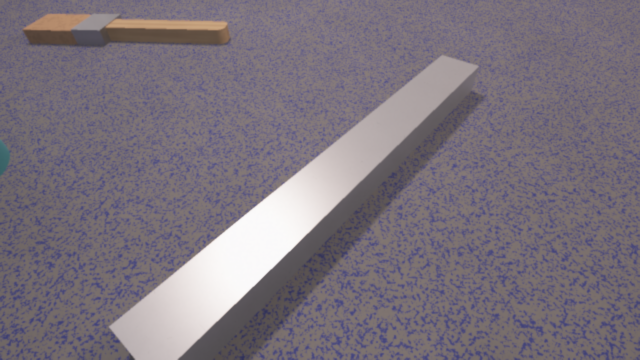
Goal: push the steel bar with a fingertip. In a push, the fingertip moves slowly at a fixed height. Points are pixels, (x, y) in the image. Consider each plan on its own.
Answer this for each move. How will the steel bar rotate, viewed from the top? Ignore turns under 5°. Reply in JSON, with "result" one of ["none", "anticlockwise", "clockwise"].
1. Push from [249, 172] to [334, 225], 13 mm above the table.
{"result": "anticlockwise"}
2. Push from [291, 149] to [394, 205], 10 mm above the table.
{"result": "anticlockwise"}
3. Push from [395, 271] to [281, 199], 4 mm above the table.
{"result": "clockwise"}
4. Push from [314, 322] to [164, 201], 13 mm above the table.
{"result": "clockwise"}
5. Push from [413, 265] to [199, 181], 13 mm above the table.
{"result": "clockwise"}
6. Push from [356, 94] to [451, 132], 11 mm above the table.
{"result": "clockwise"}
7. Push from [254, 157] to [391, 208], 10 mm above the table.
{"result": "anticlockwise"}
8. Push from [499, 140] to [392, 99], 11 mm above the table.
{"result": "anticlockwise"}
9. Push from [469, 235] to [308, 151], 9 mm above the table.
{"result": "clockwise"}
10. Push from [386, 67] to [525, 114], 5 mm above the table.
{"result": "clockwise"}
